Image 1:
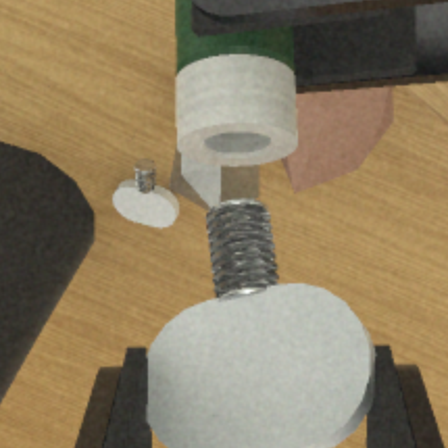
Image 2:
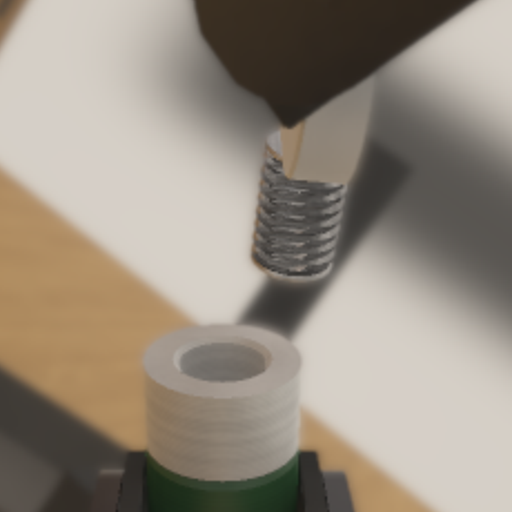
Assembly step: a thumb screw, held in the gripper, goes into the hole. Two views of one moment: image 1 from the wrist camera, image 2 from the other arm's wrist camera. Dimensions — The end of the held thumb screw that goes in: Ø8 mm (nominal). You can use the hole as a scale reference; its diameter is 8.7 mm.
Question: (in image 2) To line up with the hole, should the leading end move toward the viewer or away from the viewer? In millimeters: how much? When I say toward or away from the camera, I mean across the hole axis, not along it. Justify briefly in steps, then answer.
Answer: Image 2: leading end at [290, 262], hole at [222, 357]
Image 1: leading end at [237, 211], hole at [237, 145]
Let g be the gap along the axis, d the offset away from image 2's camera, and s the offset to the right in image 2
s ≈ 6.3 mm
In image 2 it looks 8.8 mm out along the axis: 0.88 g + 0.47 d - 0.02 s = 8.8
In image 1 it looks -0.3 mm across the axis (right is positive): -0.96 d - 0.27 s = -0.3
Solving: g = 10.9 mm, d = -1.5 mm
=> away, 1.5 mm
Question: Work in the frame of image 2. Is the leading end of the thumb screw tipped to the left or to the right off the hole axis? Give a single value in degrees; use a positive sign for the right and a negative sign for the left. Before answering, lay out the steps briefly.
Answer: Leading end at [290, 262]
10 mm back along its center line: [306, 162]
If it were straight, that would be at [294, 156]
The difference has a component of 11.7 px to the right
At about 11.48 px/mm, that's 11.7 / 11.48 = 1.0 mm
Its back end leans asin(1.0 / 10) = 6° that way, so its leading end points to the left
=> -6
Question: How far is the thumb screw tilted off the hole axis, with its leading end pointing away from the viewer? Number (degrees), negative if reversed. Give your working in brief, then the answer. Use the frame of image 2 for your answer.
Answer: If it were straight, the thumb screw would be seen about 67° from end-on
It's seen about 61° from end-on
Its back end leans 67 - 61 = 6° toward the viewer, so its leading end points away from the viewer
=> 6
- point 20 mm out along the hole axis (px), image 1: [242, 297]
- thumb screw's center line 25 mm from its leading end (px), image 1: [263, 416]
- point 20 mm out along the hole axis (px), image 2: [222, 160]
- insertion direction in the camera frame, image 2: [0.00, 0.89, 0.45]
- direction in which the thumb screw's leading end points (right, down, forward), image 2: [-0.10, 0.83, 0.56]
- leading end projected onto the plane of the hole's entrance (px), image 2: [287, 366]
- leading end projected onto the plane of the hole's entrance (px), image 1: [234, 127]
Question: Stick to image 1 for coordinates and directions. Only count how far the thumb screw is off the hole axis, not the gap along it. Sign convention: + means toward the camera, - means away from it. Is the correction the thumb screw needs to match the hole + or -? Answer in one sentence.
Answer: The correction is -.
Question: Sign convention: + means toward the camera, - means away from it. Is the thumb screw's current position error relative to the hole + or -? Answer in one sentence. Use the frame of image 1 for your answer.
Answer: The error is +.
